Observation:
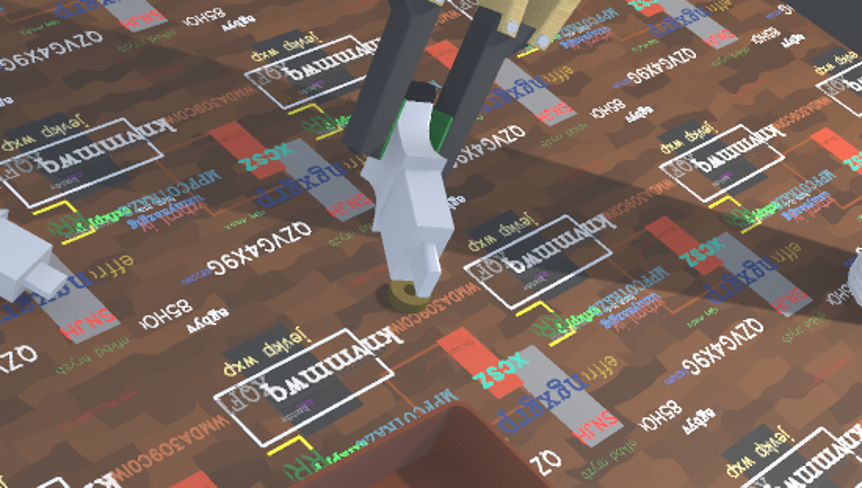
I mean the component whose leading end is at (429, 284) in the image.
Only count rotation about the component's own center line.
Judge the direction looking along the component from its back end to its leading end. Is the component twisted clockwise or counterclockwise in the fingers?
Clockwise
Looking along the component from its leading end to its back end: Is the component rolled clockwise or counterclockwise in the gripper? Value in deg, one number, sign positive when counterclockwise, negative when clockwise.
+18.6
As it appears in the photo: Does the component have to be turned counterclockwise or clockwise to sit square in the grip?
Clockwise
